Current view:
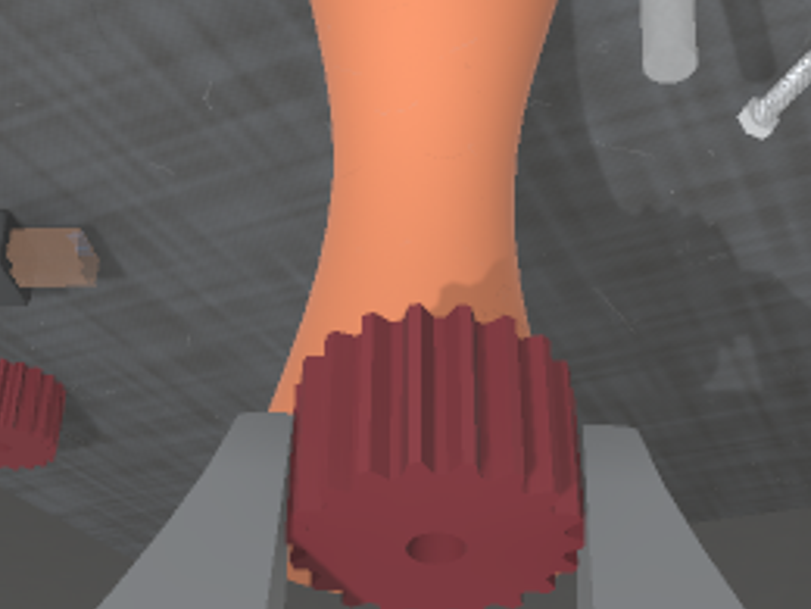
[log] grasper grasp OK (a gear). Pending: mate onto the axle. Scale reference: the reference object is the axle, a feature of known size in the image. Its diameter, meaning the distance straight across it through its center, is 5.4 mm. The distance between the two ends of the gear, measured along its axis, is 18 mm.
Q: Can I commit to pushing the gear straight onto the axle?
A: No. Swing the gear's tail end 3 degrees to the left and 10 degrees further from the camera, pivoting on its leading end. Move the gear 23.8 mm to the right and 11.9 mm nearer to the camera. Then push it straight on.
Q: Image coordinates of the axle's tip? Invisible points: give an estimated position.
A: (670, 64)
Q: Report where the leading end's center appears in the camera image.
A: (434, 397)
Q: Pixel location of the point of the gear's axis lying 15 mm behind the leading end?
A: (435, 522)
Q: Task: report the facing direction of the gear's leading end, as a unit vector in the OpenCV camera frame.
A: [-0.01, -0.83, 0.56]
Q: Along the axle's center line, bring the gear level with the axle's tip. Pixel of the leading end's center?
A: (444, 146)
